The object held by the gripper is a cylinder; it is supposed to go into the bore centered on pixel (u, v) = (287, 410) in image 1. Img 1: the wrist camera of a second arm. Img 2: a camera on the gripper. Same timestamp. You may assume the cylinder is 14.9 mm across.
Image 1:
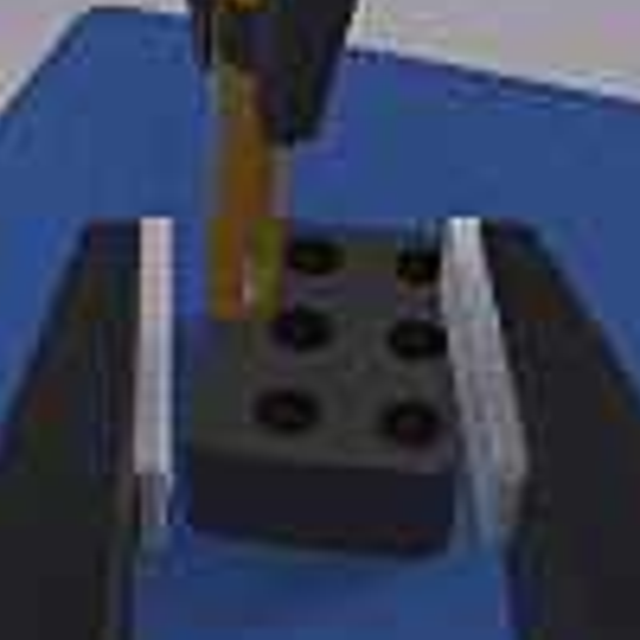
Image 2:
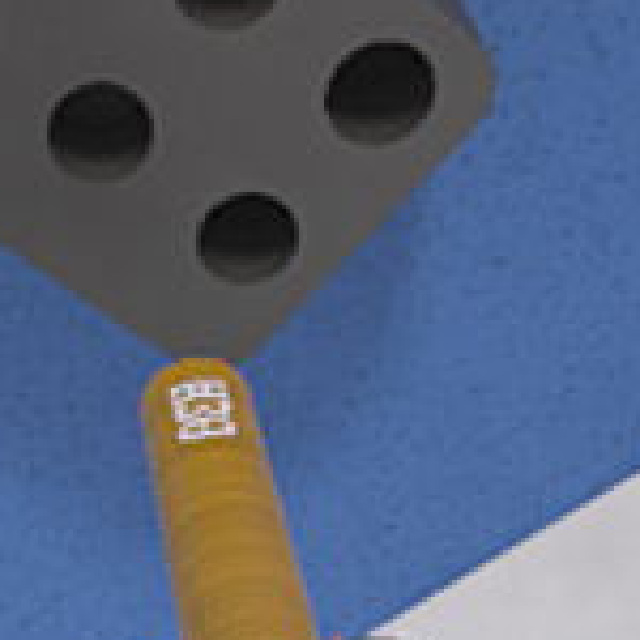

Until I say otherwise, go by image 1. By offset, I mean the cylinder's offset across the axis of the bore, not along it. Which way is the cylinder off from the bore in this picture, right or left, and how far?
Left, 12 mm

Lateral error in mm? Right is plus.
-12 mm

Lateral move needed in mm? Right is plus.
12 mm

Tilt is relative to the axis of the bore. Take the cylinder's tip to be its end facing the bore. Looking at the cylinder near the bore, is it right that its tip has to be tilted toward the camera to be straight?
Yes

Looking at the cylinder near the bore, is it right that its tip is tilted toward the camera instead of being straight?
No

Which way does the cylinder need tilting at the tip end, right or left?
Right

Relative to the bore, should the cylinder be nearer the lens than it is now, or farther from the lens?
Nearer
